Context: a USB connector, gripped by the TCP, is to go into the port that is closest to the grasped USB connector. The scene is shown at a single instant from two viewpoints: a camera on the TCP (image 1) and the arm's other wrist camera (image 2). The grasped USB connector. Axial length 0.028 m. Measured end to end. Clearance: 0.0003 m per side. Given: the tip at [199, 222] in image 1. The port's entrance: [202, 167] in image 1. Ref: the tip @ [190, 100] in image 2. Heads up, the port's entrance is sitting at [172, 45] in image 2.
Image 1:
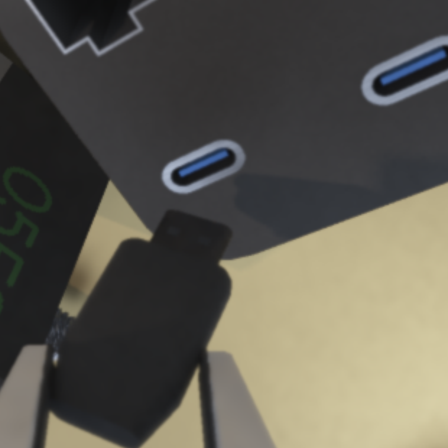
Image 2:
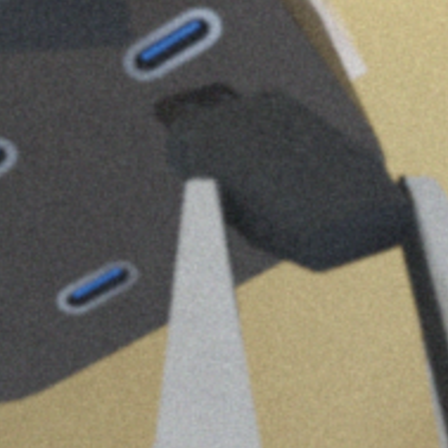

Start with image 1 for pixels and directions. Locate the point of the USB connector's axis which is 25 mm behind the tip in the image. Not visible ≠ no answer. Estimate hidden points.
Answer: [105, 400]
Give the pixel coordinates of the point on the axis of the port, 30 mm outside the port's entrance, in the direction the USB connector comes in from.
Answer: [185, 341]
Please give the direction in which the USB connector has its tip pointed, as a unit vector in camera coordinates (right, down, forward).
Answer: [0.46, -0.73, 0.51]
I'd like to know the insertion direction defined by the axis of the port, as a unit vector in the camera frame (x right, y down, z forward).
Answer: [0.18, -0.65, 0.73]
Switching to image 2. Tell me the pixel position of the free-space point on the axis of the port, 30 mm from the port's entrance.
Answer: [237, 248]
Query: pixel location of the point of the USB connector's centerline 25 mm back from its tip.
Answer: [339, 220]
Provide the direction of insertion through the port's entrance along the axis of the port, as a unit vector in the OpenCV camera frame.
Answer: [-0.12, -0.71, 0.70]
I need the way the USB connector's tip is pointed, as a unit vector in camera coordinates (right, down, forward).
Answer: [-0.40, -0.49, 0.77]
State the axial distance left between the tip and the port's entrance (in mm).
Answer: 10 mm
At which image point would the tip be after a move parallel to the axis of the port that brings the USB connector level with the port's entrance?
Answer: [170, 38]
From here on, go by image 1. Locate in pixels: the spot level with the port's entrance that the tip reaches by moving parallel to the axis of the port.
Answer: [204, 173]
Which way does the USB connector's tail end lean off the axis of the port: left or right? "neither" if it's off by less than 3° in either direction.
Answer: left
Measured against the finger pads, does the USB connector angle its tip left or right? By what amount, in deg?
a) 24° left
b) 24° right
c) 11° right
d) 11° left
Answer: b
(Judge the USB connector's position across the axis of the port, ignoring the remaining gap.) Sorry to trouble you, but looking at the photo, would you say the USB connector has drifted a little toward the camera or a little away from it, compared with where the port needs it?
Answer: away
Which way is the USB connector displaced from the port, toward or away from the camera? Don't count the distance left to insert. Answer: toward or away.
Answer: away
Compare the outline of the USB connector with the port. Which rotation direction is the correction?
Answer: Counterclockwise
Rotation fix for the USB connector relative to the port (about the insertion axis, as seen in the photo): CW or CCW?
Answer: CCW
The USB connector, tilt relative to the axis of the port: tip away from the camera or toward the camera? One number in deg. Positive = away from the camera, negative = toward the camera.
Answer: -12
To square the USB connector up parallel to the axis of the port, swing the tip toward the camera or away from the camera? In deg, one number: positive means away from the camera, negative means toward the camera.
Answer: 12
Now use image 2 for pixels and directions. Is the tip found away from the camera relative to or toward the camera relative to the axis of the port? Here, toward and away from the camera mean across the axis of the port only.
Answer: toward
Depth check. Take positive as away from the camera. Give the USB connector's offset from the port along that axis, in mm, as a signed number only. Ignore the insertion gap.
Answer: -1
